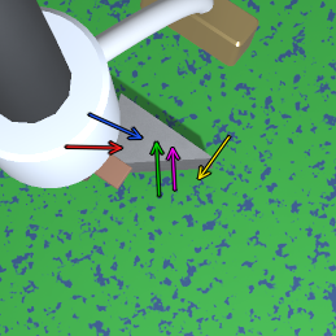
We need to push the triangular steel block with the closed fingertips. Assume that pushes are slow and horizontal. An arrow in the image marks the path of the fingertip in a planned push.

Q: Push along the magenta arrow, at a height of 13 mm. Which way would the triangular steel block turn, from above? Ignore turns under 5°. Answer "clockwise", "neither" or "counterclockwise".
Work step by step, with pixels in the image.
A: The push goes from [174, 189] to [172, 148].
In the image, it goes mostly up.
The center of mass is at [145, 144].
The push's line passes right of the center of mass.
Pushing up, right of the center of mass, turns it counterclockwise.
Answer: counterclockwise
